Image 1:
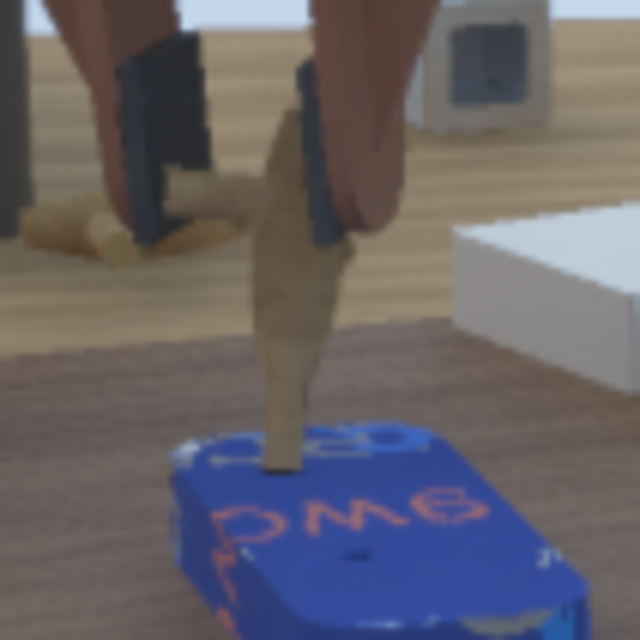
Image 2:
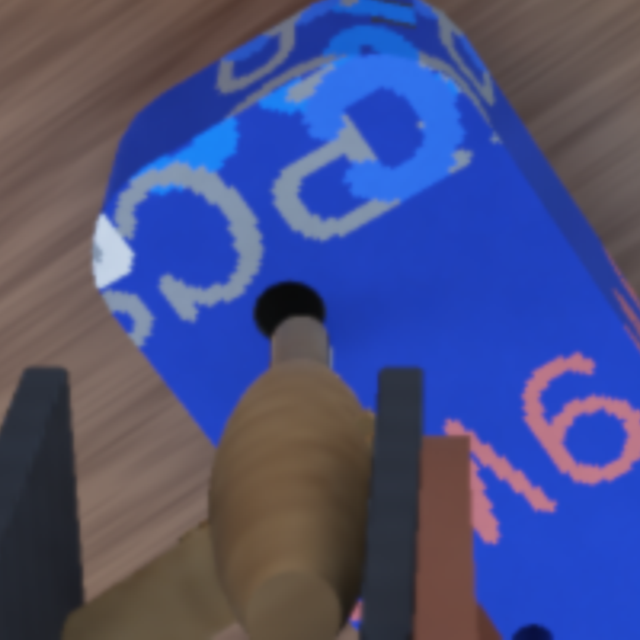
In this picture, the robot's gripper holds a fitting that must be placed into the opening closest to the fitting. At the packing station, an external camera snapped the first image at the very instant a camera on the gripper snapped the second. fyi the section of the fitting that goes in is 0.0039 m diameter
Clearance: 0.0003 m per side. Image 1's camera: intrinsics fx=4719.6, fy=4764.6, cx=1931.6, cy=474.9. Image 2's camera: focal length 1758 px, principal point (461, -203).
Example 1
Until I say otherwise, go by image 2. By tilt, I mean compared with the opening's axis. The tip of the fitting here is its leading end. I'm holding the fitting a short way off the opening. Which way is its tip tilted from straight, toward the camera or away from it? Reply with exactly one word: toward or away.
away
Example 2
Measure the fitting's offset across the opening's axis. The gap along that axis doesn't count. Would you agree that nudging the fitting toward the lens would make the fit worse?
No
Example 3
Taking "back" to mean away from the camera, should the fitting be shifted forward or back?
forward
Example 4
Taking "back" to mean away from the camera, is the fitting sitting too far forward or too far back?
too far back
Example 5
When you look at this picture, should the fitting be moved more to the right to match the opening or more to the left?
left
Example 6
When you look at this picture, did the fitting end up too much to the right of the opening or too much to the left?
right
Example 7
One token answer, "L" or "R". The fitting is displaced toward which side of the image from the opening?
R
